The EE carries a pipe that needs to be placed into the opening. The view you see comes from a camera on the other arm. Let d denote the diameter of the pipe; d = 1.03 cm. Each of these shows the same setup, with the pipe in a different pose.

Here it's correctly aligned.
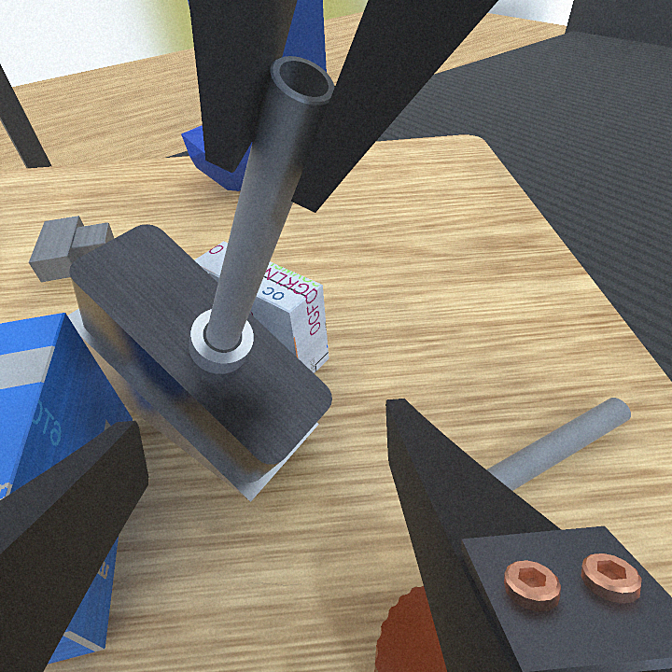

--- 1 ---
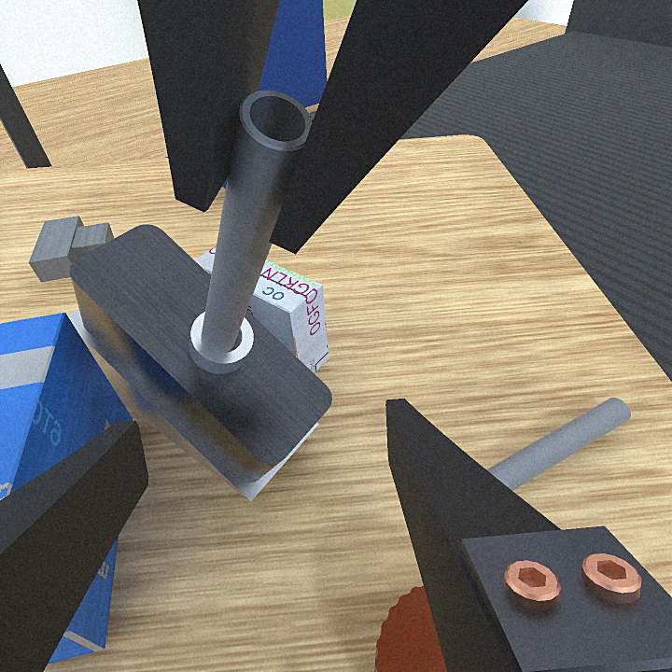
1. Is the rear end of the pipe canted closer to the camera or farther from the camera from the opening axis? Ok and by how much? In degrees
6° closer
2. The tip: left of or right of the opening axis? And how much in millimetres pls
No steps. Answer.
1 mm left
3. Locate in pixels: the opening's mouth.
(222, 335)
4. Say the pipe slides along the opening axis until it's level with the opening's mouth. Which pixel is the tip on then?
(217, 339)
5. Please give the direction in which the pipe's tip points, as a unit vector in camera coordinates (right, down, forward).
[-0.32, 0.34, 0.88]

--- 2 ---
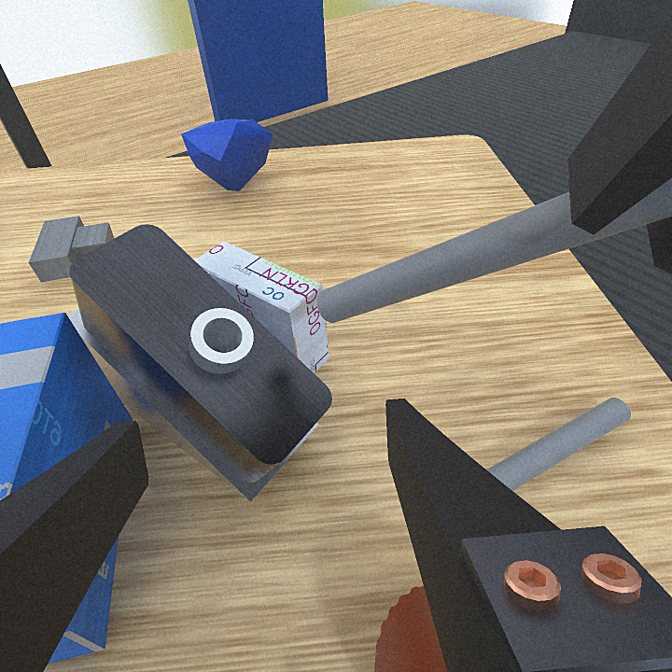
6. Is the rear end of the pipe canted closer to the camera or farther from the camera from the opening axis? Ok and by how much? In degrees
0°
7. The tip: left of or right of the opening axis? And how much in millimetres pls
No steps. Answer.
25 mm right
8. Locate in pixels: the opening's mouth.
(222, 335)
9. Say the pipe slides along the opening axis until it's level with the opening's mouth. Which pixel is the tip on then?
(308, 337)
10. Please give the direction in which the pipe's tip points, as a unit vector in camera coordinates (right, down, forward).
[-0.69, 0.20, 0.70]

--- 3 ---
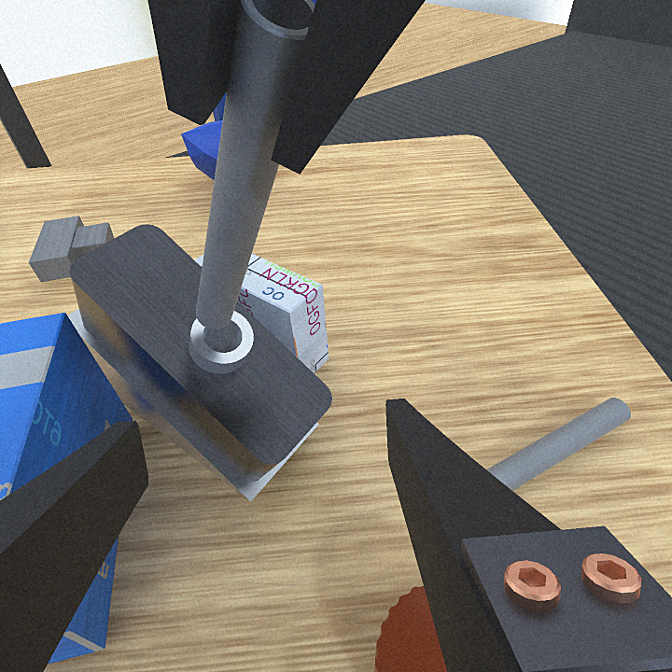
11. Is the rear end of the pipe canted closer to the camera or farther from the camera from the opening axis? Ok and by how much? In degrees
4° closer
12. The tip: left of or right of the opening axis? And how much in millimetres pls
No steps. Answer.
4 mm left
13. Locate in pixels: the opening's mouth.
(222, 335)
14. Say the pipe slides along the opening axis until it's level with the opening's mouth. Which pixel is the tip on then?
(209, 329)
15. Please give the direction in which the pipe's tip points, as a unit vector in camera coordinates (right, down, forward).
[-0.33, 0.38, 0.87]
